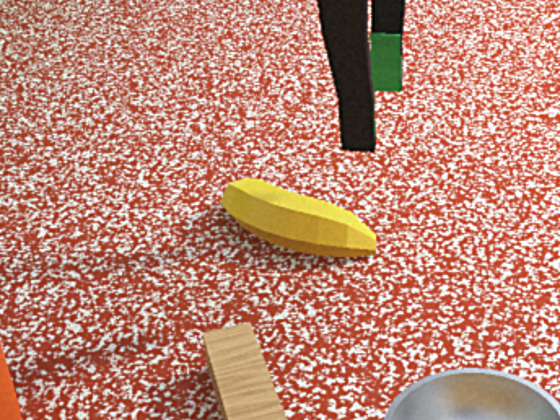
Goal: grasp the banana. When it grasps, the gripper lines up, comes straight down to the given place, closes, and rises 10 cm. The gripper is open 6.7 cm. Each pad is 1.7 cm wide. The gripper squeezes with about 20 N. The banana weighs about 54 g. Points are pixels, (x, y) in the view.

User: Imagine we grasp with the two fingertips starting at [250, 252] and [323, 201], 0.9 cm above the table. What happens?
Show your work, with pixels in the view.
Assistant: Way in: clear.
The fingers overlap it by 1.9 cm from their tips.
Width at the pads: 3.2 cm
Once gripped, the pads press on it head-on.
Weight: about 54 g
Center of mass: [286, 216], 0.4 cm horizontally from the middle of where it's gripped
The pads can hold that.
Answer: It's held firmly, and lifts cleanly.
